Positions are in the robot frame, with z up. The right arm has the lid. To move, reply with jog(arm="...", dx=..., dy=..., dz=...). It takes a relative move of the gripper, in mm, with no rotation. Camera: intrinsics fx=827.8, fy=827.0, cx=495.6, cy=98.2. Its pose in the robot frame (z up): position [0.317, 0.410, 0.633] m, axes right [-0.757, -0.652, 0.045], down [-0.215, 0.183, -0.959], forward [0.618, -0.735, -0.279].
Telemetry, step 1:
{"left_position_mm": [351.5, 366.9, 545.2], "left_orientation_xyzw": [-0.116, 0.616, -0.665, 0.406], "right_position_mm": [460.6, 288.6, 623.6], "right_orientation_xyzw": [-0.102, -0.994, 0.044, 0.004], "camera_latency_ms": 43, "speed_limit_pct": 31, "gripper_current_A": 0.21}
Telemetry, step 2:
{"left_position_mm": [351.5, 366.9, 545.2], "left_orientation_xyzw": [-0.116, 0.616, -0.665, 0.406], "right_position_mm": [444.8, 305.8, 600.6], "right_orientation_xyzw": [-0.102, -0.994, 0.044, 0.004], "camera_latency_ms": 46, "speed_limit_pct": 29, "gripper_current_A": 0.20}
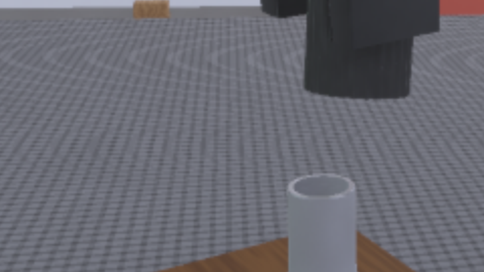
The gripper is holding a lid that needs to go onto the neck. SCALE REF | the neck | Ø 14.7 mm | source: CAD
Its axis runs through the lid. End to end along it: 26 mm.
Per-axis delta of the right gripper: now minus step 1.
[-15.8, 17.2, -23.0]
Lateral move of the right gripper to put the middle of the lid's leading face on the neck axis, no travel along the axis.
jog(arm="right", dx=11.0, dy=0.9, dz=0.0)
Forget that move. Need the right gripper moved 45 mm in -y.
jog(arm="right", dx=0.0, dy=-45.0, dz=0.0)
